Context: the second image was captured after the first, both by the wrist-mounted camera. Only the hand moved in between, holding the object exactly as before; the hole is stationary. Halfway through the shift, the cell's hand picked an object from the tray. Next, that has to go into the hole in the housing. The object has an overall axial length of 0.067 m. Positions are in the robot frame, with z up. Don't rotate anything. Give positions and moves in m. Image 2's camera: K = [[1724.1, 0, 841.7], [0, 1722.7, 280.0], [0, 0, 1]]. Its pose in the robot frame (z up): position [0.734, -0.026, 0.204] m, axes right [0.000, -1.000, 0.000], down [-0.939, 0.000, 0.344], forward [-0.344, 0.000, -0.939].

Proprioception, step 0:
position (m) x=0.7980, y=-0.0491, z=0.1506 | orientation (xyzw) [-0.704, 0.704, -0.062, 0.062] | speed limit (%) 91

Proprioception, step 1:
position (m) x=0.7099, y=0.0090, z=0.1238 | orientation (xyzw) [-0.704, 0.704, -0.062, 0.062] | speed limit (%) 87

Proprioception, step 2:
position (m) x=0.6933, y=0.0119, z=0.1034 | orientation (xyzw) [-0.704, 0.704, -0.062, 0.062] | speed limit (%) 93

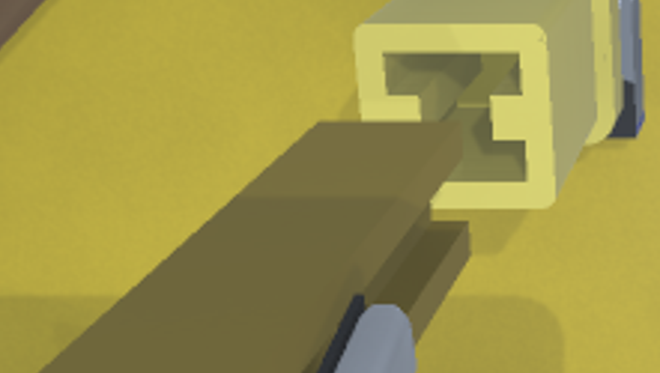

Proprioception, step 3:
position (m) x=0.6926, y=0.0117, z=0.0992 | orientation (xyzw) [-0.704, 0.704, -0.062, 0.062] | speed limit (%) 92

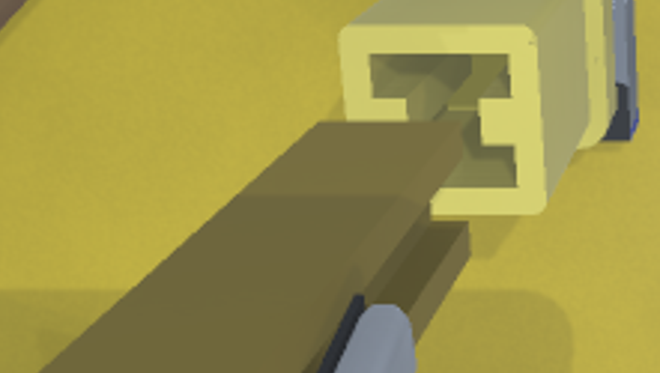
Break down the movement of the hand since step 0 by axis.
x=-0.1054, y=0.0608, z=-0.0514

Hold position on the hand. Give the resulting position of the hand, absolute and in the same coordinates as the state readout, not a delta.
x=0.6926, y=0.0117, z=0.0992
